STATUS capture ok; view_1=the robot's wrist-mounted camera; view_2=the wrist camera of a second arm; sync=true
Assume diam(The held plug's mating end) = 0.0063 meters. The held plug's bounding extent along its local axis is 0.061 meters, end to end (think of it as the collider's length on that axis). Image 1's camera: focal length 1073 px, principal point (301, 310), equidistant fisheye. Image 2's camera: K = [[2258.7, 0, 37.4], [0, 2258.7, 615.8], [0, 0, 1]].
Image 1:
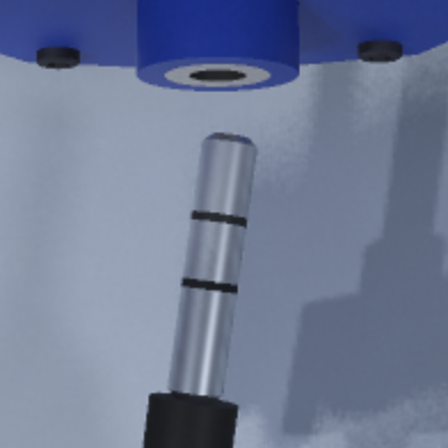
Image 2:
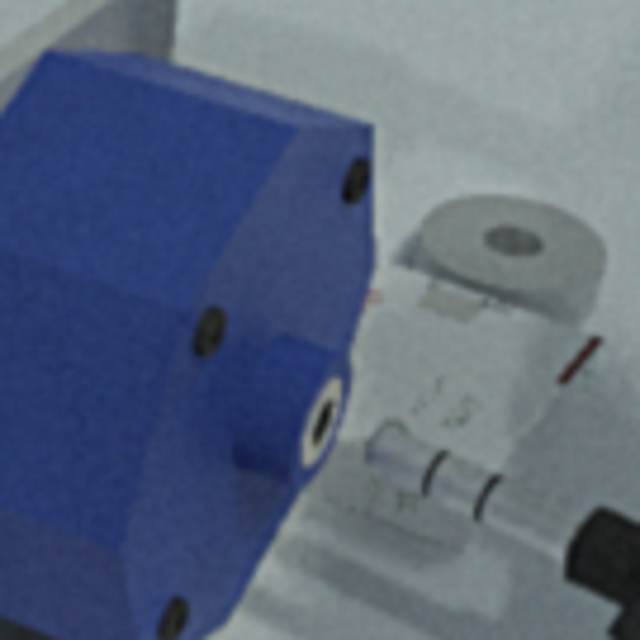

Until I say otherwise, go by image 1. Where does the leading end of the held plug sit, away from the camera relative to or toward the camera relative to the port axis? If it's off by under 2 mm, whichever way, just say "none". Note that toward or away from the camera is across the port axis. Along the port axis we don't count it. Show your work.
Image 1: tip at (230, 136), port at (217, 75)
Image 2: tip at (373, 444), port at (322, 422)
Let g be the gap along the axis, d the offset away from image 1's camera, and s the offset to the right in image 1
s ≈ 1.5 mm
In image 1 it looks 7.0 mm out along the axis: 0.98 g + 0.21 d = 7.0
In image 2 it looks 0.5 mm across the axis (down is positive): 0.85 d - 0.53 s = 0.5
Solving: g = 6.8 mm, d = 1.5 mm
So: none
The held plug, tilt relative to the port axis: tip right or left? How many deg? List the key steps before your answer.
Tip at (230, 136)
30 mm back along its center line: (194, 400)
If it were straight, that would be at (233, 402)
The difference has a component of 39.2 px left
At about 8.87 px/mm, that's 39.2 / 8.87 = 4.4 mm
Its rear end leans asin(4.4 / 30) = 8° that way, so its tip points right
So: right, 8°
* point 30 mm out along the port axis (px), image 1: (219, 343)
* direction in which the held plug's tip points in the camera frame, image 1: [0.14, -0.99, -0.01]
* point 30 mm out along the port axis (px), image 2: (545, 501)
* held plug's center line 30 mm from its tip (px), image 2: (584, 543)
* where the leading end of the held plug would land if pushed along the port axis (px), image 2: (325, 427)
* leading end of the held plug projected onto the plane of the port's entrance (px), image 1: (230, 78)
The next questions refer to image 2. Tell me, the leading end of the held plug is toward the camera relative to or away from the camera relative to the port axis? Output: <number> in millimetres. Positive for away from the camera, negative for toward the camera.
2.0
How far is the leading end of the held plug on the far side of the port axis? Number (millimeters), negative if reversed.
2.0
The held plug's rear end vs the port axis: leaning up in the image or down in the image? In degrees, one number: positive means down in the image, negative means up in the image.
5
